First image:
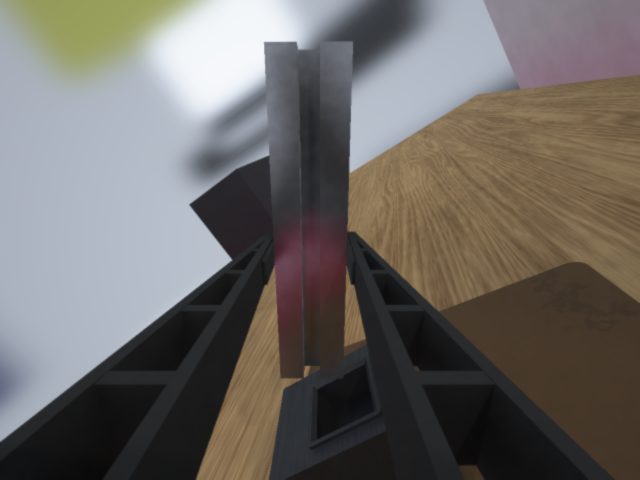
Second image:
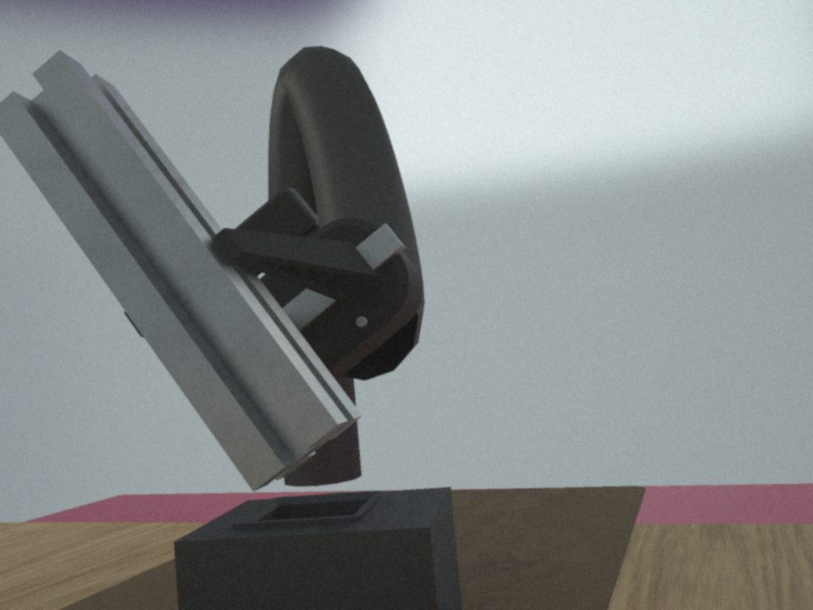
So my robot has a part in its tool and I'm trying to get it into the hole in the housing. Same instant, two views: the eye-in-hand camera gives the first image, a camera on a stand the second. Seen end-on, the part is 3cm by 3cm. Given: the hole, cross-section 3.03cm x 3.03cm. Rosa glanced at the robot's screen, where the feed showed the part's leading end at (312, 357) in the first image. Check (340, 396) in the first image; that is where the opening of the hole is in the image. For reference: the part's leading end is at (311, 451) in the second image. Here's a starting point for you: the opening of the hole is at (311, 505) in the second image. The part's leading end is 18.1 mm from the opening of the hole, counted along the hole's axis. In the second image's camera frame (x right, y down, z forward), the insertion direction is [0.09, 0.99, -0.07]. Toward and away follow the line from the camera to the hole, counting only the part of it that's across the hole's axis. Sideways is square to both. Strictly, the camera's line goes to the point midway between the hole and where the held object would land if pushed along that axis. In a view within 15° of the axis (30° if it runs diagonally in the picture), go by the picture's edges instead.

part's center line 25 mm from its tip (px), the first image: (312, 315)
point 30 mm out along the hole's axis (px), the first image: (306, 352)
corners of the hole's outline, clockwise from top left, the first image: (315, 386), (362, 361), (372, 408), (314, 436)
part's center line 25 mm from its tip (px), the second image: (261, 383)
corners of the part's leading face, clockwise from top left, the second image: (253, 491), (337, 424), (362, 415), (288, 475)
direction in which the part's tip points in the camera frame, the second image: [0.61, 0.78, -0.16]
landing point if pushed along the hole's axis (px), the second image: (316, 514)
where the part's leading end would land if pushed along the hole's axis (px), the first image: (331, 381)
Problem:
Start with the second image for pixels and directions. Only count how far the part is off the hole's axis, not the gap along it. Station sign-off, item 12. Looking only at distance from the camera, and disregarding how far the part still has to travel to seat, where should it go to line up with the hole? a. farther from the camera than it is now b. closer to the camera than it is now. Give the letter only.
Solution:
a
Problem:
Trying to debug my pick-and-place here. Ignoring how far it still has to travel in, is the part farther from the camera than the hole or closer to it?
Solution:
Closer
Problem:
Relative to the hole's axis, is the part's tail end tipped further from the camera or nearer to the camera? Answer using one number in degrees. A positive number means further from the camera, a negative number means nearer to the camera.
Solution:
12
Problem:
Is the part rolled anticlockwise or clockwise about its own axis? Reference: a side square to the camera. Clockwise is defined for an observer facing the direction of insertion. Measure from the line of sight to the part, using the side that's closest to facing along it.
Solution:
clockwise
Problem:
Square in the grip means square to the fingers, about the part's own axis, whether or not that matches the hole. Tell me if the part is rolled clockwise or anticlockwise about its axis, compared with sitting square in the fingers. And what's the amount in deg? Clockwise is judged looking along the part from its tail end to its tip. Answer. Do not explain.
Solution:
0°
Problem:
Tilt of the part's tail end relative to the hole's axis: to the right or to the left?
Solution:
left
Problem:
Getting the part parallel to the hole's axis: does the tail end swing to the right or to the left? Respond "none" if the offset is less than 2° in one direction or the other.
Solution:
right
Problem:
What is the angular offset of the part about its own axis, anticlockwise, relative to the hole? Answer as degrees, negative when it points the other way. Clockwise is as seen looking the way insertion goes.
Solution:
0
